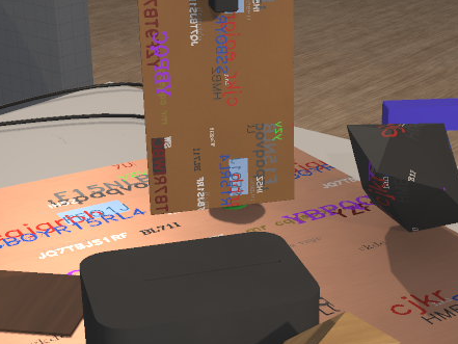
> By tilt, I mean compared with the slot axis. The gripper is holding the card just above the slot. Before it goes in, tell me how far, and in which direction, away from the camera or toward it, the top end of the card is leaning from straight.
3 degrees, away from the camera
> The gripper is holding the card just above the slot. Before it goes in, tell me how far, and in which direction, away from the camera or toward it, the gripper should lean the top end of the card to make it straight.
3 degrees, toward the camera
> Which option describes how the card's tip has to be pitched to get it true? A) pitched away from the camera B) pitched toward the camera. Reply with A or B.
A
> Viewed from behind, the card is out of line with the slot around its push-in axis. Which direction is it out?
Clockwise
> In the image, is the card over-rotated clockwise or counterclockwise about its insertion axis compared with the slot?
clockwise
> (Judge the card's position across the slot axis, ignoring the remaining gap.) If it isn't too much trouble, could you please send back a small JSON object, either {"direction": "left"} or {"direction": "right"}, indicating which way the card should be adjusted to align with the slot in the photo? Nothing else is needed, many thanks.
{"direction": "left"}
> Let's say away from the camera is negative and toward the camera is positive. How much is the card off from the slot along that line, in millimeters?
+9.2 mm
